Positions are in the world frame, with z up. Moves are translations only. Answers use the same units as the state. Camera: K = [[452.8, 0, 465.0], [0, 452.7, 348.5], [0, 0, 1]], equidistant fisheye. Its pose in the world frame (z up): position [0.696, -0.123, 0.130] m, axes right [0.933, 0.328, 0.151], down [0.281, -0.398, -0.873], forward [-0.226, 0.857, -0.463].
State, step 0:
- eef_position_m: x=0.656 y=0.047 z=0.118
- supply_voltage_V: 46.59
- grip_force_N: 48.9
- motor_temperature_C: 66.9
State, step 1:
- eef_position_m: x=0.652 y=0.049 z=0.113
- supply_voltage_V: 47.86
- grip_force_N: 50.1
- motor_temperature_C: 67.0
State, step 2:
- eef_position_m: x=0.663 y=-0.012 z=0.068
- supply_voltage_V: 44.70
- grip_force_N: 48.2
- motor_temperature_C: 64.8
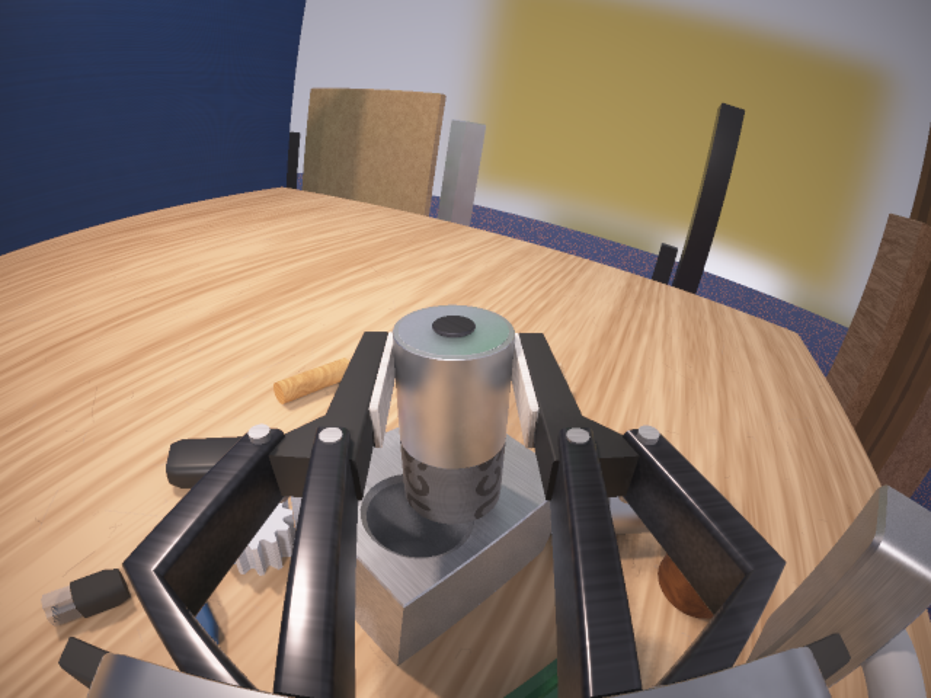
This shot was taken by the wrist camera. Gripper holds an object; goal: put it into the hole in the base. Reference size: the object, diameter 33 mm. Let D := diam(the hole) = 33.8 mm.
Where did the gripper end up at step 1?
x=0.652 y=0.049 z=0.113
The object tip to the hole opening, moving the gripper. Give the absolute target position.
x=0.656 y=-0.026 z=0.065
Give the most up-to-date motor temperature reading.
64.8 C
